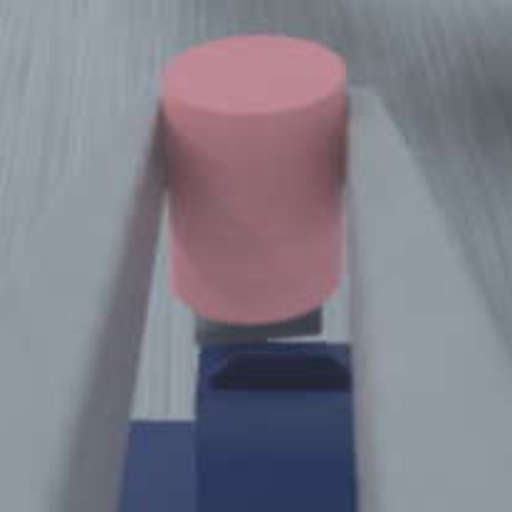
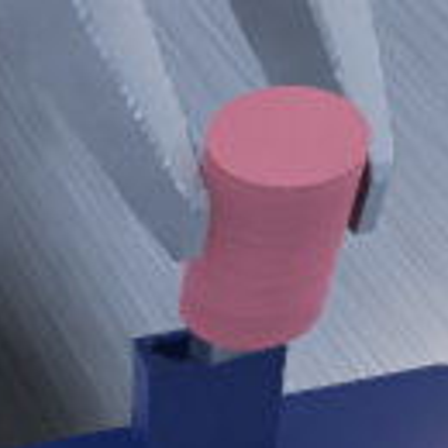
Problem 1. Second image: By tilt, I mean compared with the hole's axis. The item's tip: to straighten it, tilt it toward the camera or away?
Toward, by 9°.

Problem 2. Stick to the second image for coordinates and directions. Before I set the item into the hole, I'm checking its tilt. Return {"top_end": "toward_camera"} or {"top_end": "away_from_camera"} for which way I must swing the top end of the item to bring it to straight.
{"top_end": "away_from_camera"}

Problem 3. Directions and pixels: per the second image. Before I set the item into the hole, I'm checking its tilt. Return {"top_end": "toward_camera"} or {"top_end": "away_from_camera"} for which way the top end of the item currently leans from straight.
{"top_end": "toward_camera"}

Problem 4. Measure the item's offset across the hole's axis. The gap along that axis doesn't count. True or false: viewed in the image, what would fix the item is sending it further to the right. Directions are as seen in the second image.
False

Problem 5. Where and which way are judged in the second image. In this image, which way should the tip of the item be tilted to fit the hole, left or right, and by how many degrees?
Right, 5 degrees

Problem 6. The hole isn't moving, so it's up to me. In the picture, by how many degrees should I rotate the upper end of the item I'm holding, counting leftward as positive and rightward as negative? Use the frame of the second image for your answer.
5°

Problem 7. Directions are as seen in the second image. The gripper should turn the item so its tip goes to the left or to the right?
So the tip goes to the right.

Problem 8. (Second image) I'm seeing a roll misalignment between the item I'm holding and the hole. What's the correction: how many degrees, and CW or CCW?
7° CW

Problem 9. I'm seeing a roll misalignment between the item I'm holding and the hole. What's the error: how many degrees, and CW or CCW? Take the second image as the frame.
7° CCW

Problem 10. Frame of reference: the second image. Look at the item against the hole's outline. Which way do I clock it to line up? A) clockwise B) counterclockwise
A

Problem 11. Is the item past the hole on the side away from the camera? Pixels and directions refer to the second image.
No
